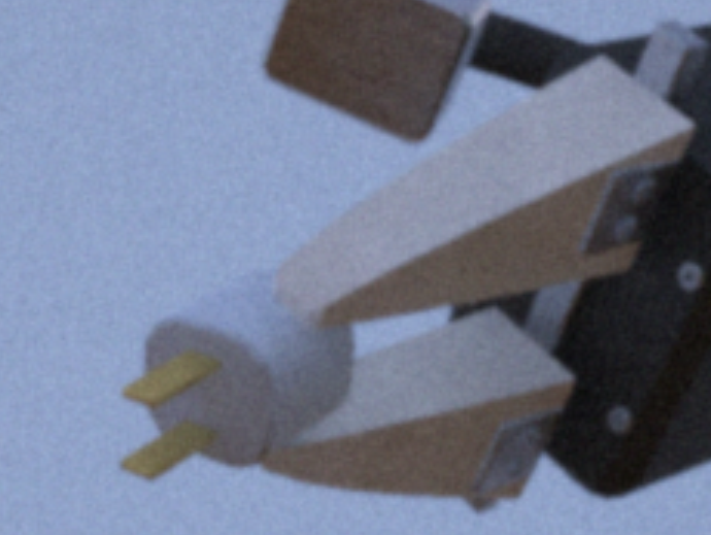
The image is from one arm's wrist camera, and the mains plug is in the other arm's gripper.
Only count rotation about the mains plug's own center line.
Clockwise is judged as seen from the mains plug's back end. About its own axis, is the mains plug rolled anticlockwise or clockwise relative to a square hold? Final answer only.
clockwise

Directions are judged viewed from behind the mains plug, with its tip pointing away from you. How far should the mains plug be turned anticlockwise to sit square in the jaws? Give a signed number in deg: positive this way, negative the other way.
16

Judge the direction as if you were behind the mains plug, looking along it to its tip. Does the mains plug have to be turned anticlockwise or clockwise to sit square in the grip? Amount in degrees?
16° anticlockwise

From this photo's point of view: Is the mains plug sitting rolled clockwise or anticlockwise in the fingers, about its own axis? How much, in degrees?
16° anticlockwise
